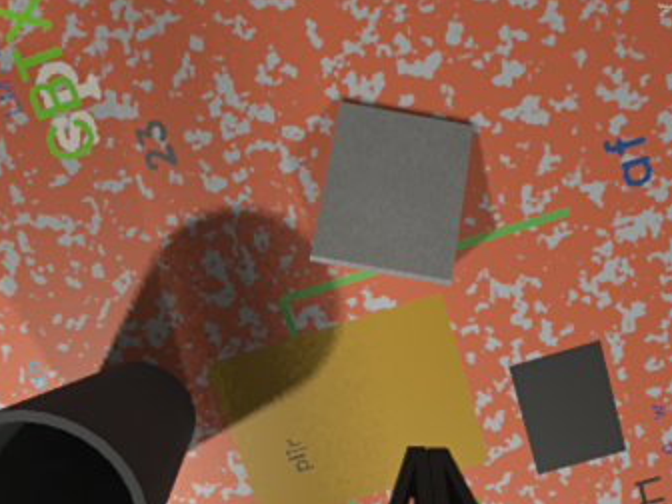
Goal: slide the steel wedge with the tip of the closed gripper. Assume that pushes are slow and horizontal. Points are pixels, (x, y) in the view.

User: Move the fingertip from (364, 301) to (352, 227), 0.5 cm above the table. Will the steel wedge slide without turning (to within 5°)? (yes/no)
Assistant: no
